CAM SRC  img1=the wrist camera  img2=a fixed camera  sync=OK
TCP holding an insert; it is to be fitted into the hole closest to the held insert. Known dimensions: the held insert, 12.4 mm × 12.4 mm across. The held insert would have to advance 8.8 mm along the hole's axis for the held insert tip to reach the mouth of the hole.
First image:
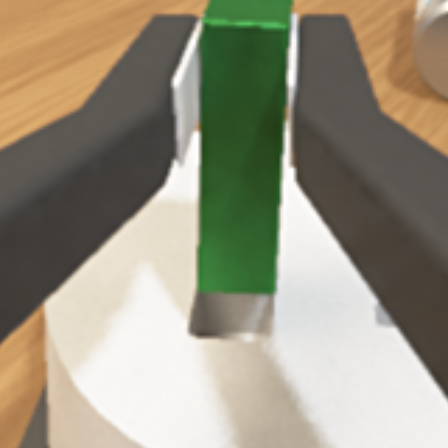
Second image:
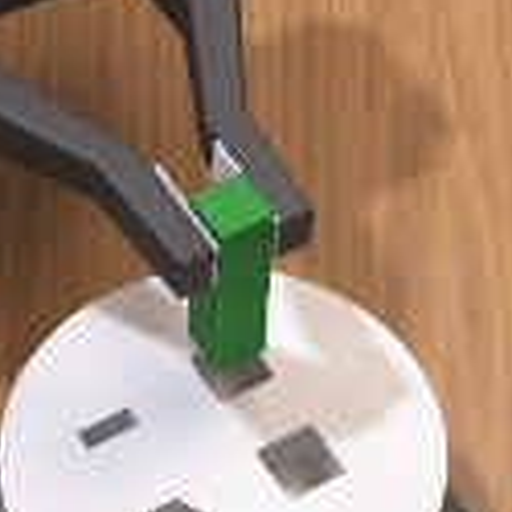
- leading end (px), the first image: [239, 265]
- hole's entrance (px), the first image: [233, 306]
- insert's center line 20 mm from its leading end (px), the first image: [243, 154]
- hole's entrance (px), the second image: [232, 367]
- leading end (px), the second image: [227, 340]
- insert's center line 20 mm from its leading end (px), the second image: [229, 281]
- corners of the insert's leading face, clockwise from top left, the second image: [185, 332], [237, 307], [268, 349], [216, 374]
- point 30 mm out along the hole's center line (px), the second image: [235, 280]
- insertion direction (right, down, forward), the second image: [-0.07, 0.60, 0.80]
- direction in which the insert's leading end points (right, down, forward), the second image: [-0.07, 0.61, 0.79]
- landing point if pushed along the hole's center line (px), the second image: [226, 365]
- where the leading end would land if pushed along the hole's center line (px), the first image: [237, 311]
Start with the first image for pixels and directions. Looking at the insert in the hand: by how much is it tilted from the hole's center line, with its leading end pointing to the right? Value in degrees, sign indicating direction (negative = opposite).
1
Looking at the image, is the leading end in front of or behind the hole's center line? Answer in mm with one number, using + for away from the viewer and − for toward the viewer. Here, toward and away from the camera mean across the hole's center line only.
-1.1
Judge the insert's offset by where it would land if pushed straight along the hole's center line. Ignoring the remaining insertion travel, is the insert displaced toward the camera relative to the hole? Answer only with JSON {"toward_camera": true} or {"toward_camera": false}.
{"toward_camera": true}
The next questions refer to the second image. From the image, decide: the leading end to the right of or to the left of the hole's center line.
left
